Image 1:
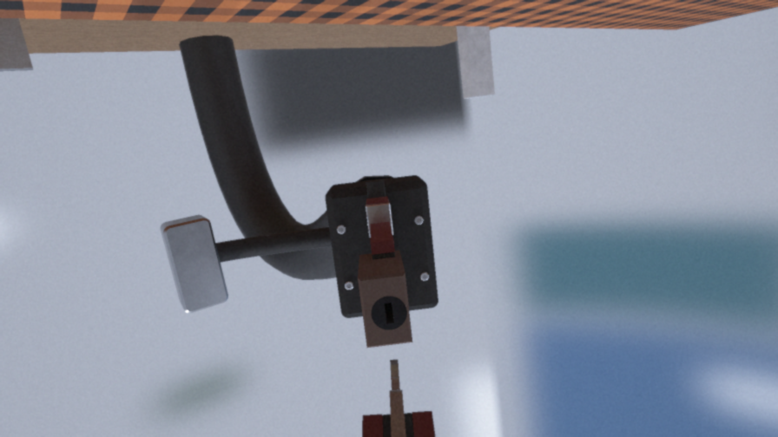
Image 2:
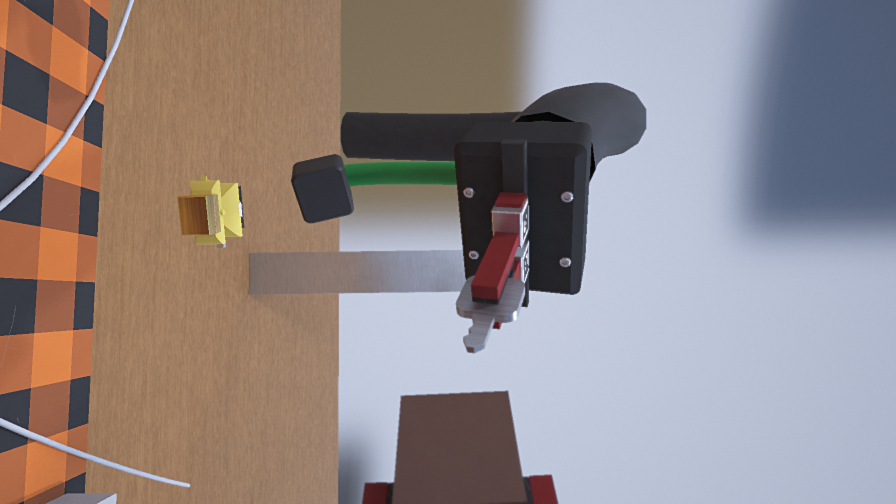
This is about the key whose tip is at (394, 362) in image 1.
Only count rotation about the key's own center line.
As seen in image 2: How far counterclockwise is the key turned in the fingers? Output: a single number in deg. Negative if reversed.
0.0
